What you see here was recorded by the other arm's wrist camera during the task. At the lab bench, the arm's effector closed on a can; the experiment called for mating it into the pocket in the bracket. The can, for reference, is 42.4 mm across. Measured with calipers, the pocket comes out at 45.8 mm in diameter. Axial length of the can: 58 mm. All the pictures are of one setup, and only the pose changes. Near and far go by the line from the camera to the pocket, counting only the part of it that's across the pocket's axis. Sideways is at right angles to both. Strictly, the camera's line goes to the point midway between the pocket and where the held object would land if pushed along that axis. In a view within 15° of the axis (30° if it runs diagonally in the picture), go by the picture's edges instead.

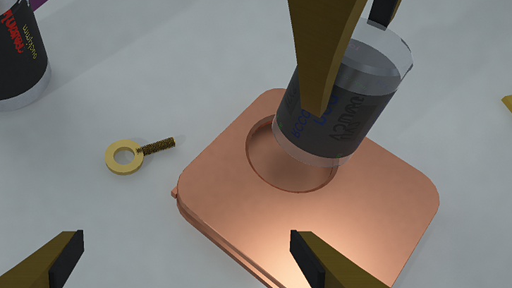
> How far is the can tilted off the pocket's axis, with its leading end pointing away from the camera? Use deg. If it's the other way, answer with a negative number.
-13

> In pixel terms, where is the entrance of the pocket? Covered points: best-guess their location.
[292, 150]

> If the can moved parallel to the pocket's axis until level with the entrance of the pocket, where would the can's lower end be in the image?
[304, 149]

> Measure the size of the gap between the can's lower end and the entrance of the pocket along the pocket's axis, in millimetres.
11.0 mm

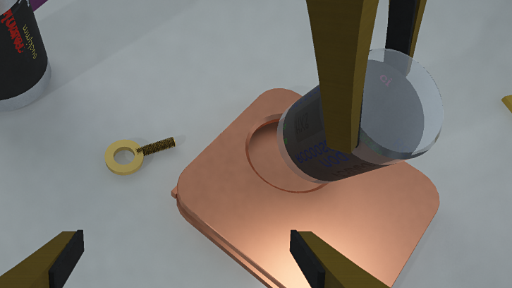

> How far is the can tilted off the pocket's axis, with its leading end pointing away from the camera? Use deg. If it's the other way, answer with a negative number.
11

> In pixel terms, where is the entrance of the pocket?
[292, 150]

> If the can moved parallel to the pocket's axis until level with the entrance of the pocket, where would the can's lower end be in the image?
[305, 159]

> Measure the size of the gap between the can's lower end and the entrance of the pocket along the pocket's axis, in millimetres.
17.5 mm

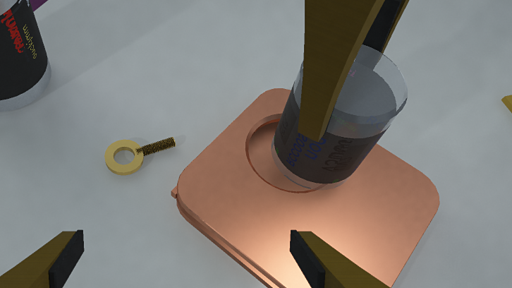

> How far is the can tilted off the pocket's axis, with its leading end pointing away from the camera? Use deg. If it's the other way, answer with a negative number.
0

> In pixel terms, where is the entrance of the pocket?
[292, 150]

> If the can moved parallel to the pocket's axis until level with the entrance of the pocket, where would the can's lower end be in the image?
[307, 161]

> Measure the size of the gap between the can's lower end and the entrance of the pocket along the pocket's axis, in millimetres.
6.9 mm
